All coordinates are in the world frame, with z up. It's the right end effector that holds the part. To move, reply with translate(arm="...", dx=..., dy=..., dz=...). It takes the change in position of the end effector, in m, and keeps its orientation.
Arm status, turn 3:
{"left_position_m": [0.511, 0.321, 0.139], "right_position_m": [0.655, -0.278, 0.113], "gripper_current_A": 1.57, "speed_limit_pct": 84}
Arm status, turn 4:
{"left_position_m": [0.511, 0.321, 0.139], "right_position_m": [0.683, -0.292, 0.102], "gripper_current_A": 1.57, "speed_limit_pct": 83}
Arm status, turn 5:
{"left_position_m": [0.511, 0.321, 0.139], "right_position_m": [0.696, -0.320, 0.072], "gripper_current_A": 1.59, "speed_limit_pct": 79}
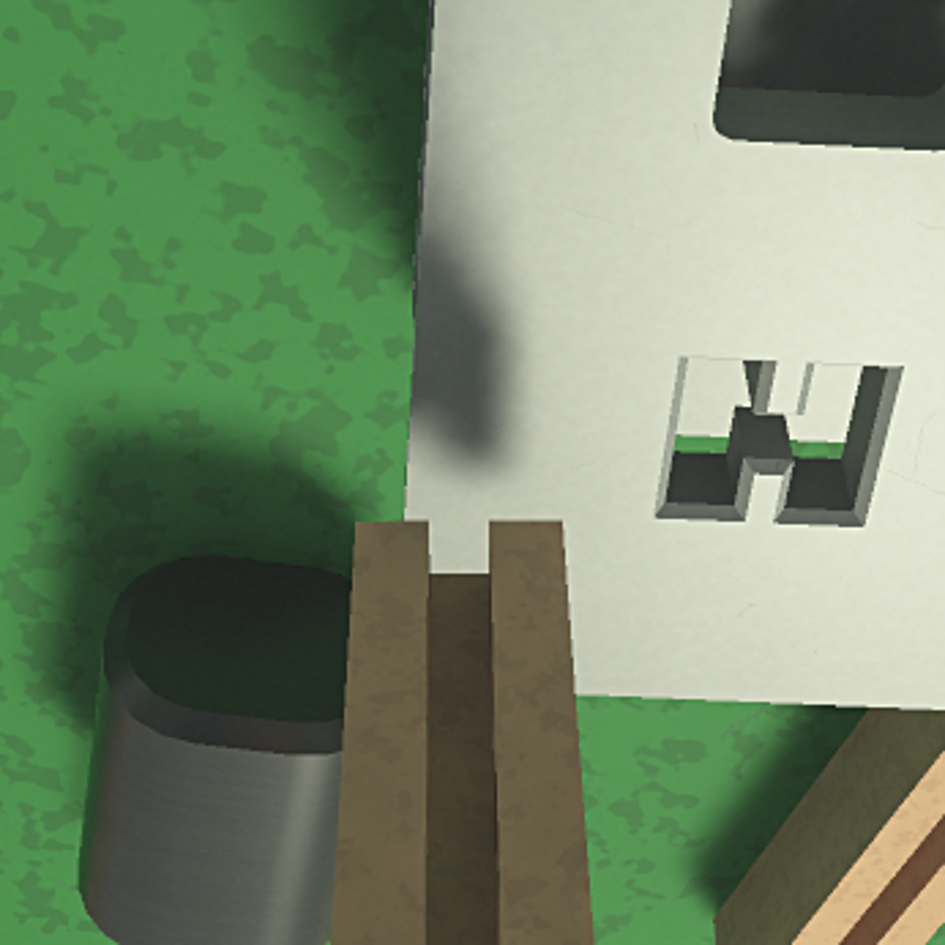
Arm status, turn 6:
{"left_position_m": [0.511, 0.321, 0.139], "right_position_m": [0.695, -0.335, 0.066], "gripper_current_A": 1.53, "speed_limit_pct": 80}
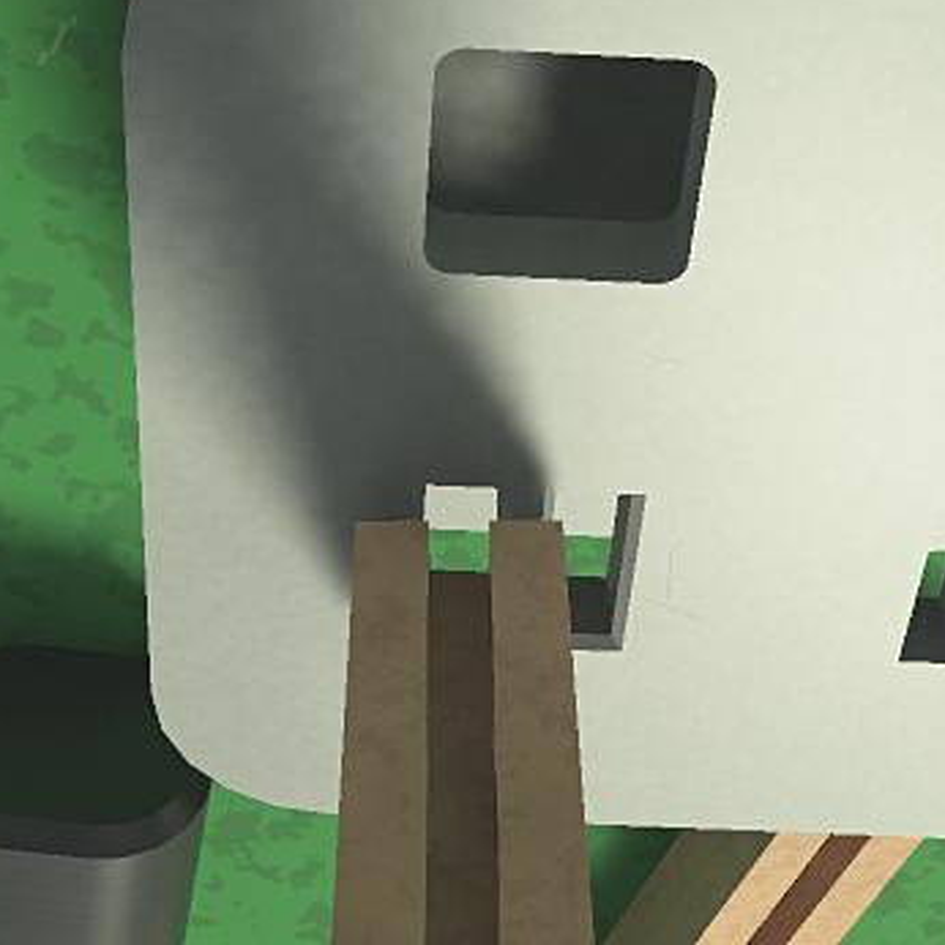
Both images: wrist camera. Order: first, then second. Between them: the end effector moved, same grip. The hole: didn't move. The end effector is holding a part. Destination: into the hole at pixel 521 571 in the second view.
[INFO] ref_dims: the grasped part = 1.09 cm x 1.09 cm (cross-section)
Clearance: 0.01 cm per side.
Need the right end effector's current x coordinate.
0.695
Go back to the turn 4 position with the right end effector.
translate(arm="right", dx=-0.012, dy=0.043, dz=0.036)
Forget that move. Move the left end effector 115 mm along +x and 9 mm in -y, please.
translate(arm="left", dx=0.115, dy=-0.009, dz=0.000)
